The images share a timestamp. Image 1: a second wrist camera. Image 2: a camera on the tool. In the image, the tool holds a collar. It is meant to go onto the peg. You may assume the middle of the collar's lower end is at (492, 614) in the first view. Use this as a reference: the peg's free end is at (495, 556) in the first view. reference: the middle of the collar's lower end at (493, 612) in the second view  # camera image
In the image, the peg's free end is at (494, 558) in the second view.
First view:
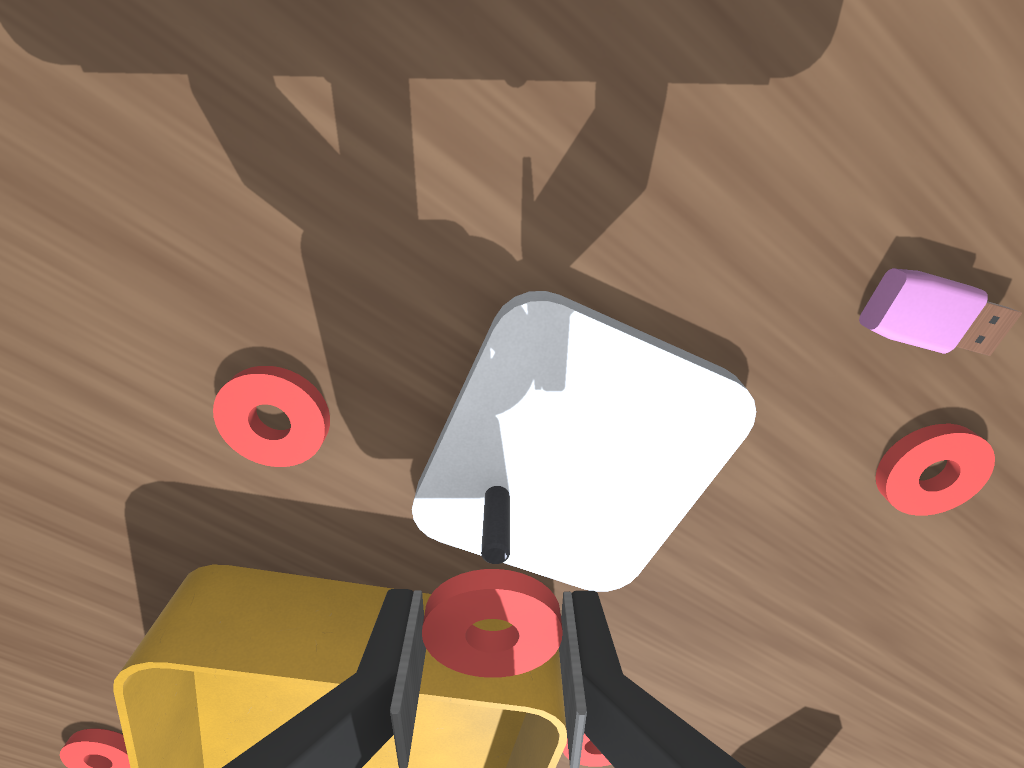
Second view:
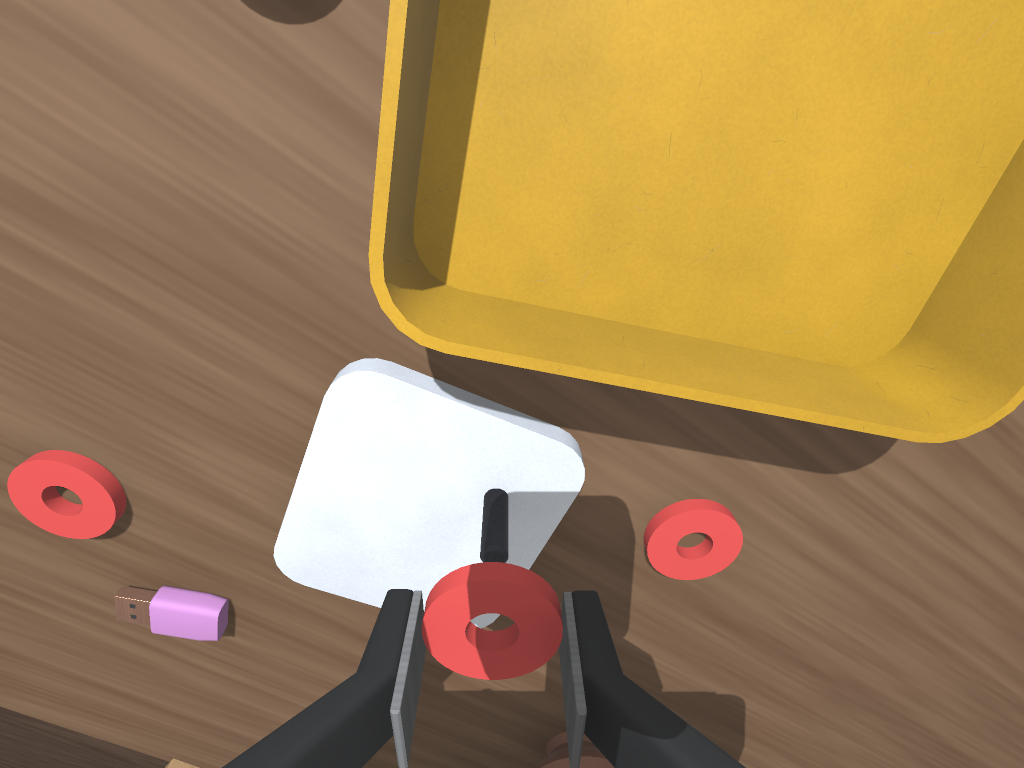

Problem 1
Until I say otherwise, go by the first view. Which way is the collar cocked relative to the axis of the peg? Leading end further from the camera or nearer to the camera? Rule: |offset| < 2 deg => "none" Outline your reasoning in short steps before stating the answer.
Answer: If it were straight, the collar would be seen about 51° from end-on
It's seen about 54° from end-on
Its rear end leans 54 - 51 = 3° further from the camera, so its leading end points nearer to the camera
Answer: Nearer
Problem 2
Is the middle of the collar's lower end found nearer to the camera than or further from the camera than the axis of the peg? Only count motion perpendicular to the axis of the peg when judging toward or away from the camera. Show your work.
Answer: The first view: leading end at (492, 614), peg at (495, 556)
The second view: leading end at (493, 612), peg at (494, 558)
Let g be the gap along the axis, d the offset away from the first view's camera, and s the offset to the right in the first view
s ≈ -0.2 mm
In the first view it looks 12.2 mm out along the axis: 0.71 g + 0.7 d = 12.2
In the second view it looks 11.1 mm out along the axis: 0.72 g - 0.7 d = 11.1
Solving: g = 16.3 mm, d = 0.9 mm
Answer: Further
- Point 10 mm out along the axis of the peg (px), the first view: (494, 589)
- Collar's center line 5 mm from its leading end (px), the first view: (492, 635)
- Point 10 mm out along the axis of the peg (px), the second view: (493, 591)
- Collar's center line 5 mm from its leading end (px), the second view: (492, 632)
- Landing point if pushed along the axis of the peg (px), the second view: (494, 556)
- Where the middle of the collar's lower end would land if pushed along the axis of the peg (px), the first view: (494, 558)
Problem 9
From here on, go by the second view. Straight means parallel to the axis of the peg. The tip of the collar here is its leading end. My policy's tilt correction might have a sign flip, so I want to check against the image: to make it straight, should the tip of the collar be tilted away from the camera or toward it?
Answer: The tip should be tilted toward the camera.
